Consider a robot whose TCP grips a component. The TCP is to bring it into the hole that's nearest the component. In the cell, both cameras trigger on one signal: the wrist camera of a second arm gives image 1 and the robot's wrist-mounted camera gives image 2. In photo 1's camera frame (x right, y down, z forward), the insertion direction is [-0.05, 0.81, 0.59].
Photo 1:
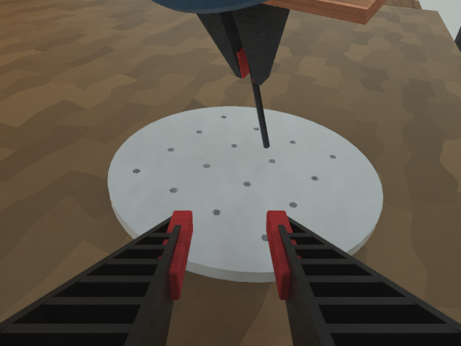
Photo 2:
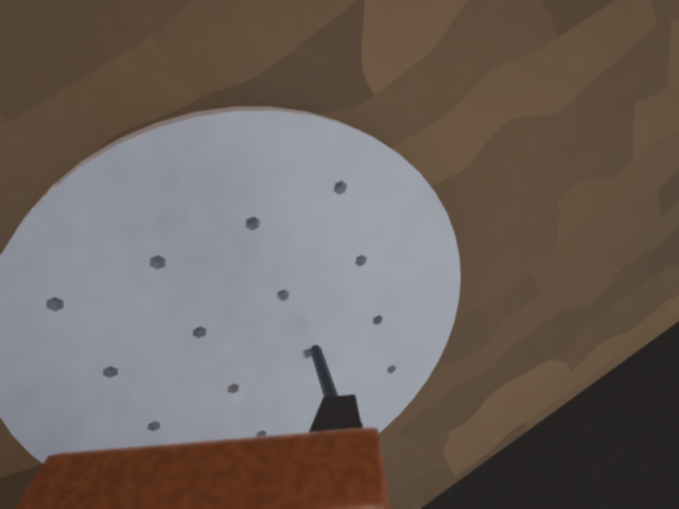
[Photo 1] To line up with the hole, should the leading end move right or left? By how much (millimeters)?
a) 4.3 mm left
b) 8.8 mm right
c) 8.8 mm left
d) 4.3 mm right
d

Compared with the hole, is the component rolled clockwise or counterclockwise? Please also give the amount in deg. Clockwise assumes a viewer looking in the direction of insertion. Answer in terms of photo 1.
Hard to tell from this view: probably between 28 deg clockwise and 1 deg counterclockwise. I'd look again from closer, or from another side.

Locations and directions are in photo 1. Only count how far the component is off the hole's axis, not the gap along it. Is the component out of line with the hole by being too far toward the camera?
No

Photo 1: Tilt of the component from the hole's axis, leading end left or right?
Right

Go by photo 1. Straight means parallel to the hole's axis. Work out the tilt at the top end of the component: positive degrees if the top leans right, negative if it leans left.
-16°

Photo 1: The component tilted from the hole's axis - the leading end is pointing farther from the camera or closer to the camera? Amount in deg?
2 deg closer
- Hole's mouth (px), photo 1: (272,161)
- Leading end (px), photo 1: (266,147)
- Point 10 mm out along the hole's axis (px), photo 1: (274,147)
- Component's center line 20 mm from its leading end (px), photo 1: (261,116)
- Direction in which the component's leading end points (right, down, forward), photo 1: [0.21, 0.84, 0.50]
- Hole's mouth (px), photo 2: (307,353)
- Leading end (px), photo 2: (315,349)
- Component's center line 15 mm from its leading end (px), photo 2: (322,371)
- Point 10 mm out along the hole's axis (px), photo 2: (316,371)
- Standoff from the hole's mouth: 6.2 mm
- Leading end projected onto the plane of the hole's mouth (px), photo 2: (310,338)
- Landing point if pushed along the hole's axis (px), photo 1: (265,155)

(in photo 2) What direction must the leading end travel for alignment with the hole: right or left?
Left

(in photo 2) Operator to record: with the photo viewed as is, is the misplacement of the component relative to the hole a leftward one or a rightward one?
Rightward
